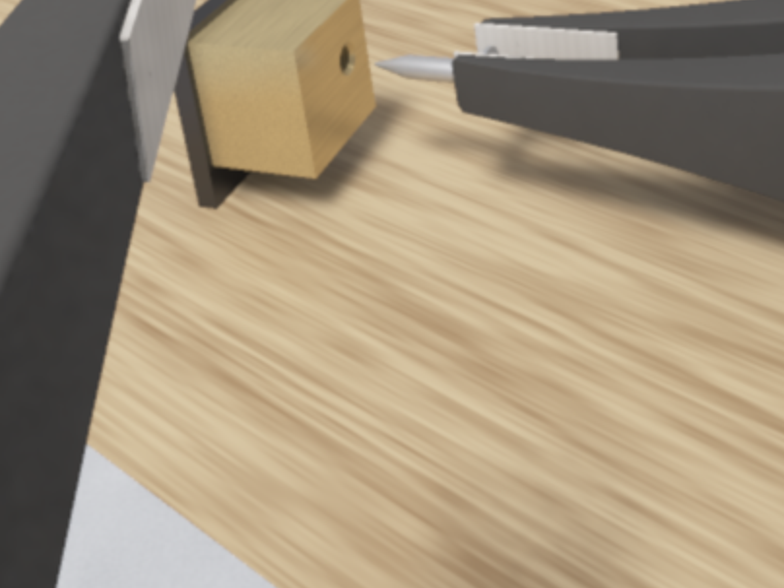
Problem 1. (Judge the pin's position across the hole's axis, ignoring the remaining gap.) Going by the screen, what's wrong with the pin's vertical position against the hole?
It's low
